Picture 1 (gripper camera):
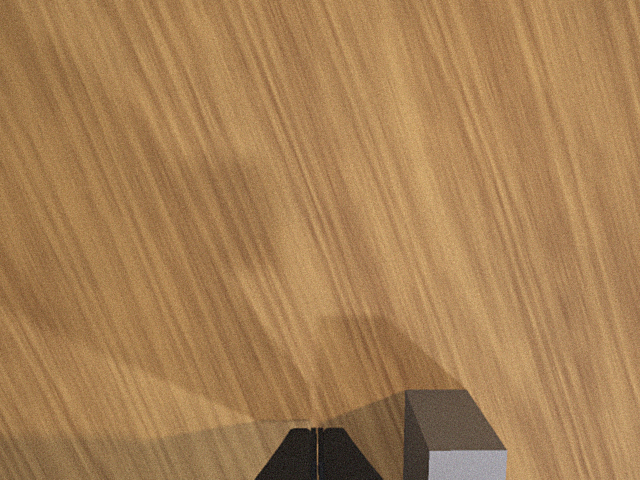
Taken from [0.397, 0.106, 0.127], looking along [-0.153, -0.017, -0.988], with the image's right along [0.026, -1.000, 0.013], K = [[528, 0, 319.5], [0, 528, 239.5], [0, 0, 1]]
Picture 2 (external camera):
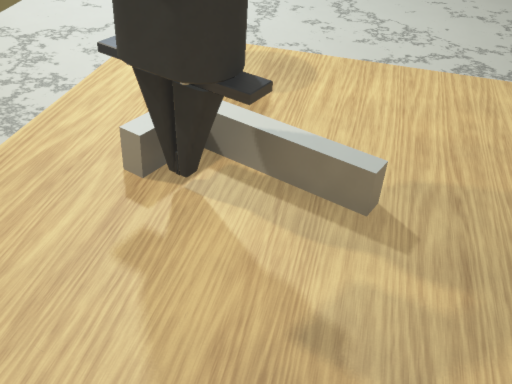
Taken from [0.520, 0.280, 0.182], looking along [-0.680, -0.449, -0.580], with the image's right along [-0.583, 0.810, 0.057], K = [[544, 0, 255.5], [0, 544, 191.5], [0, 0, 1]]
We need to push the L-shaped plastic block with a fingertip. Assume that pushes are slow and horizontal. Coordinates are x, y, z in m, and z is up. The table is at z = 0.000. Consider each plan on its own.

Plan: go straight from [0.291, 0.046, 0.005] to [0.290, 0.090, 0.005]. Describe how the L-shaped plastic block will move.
It slides along with almost no turn.

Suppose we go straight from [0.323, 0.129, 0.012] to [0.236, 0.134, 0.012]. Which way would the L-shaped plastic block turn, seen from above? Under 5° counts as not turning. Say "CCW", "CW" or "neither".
CCW

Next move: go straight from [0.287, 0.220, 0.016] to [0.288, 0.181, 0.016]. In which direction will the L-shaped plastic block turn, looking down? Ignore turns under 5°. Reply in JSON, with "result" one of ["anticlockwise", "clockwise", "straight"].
{"result": "straight"}

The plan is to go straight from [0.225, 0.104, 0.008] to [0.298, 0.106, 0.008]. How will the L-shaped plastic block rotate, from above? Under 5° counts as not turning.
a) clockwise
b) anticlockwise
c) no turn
b

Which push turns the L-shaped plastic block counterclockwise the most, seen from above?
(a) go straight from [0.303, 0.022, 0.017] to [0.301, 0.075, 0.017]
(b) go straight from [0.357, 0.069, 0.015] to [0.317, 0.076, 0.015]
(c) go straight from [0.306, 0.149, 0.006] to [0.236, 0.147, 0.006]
(c)

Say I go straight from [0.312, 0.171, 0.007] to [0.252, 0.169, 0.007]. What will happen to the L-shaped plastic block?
It slides, and turns counterclockwise by about 25° (seen from above).

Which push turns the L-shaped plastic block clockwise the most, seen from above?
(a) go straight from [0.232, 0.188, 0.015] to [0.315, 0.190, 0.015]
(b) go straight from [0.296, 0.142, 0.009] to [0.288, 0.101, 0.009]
(a)

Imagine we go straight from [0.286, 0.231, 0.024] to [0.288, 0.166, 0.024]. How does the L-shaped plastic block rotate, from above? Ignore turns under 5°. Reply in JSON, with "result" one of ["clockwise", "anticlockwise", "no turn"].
{"result": "no turn"}

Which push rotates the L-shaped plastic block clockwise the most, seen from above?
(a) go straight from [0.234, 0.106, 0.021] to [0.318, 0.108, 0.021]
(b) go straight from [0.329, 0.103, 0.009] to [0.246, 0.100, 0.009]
(b)

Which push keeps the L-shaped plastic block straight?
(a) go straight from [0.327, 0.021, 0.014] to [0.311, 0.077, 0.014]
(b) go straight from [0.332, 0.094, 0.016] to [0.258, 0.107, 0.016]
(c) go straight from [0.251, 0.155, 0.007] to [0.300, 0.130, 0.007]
(a)
